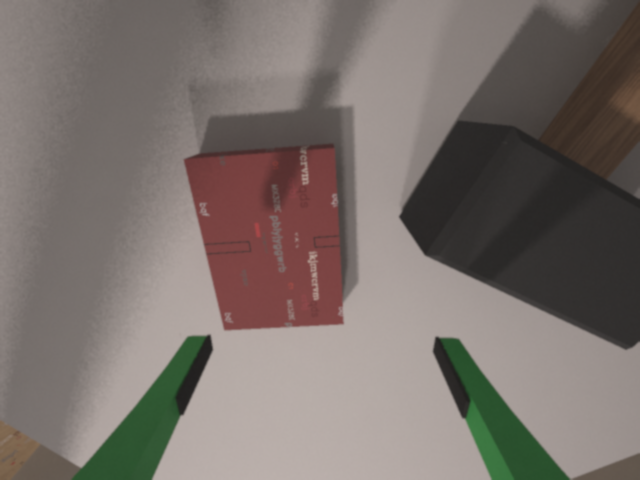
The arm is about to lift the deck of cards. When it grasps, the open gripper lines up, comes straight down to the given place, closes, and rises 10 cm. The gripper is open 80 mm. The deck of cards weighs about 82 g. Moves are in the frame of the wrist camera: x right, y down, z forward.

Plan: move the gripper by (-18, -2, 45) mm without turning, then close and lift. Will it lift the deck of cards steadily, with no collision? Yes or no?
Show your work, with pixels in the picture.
Open fingertips: (208, 309) and (366, 310)
Their height above the table: 20 mm
Way in: clear.
Between the pads: nothing. They close 2 mm short of it.
Answer: No

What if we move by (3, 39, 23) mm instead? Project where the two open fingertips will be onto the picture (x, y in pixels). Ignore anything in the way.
(236, 413) and (421, 415)

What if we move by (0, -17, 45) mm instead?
(242, 278) and (401, 279)

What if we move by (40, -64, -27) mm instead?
(322, 141) and (614, 142)

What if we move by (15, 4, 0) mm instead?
(253, 354) and (475, 356)

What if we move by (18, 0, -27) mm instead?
(244, 373) and (534, 375)

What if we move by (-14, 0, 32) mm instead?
(206, 319) and (378, 320)

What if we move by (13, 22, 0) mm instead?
(249, 401) and (470, 403)

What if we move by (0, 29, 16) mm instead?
(225, 398) and (419, 400)
